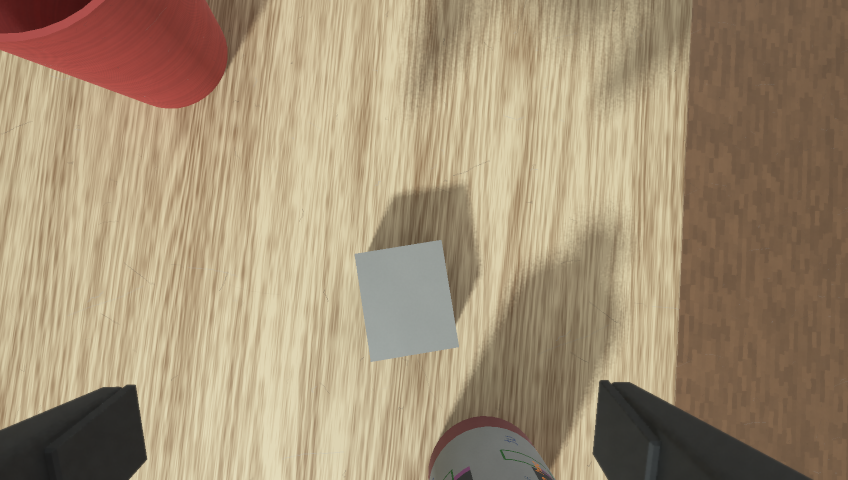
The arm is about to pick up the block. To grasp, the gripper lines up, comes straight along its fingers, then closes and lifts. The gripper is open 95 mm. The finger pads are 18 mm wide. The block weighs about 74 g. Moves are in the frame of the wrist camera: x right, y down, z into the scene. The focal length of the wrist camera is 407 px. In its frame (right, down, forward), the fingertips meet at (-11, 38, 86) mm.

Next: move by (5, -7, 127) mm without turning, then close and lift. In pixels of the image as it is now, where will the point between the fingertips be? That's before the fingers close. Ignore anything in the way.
(411, 298)

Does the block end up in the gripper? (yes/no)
yes

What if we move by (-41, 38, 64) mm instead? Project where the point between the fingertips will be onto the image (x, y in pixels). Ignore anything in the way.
(283, 444)

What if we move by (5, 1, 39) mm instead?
(402, 367)

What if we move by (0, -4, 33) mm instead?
(385, 356)
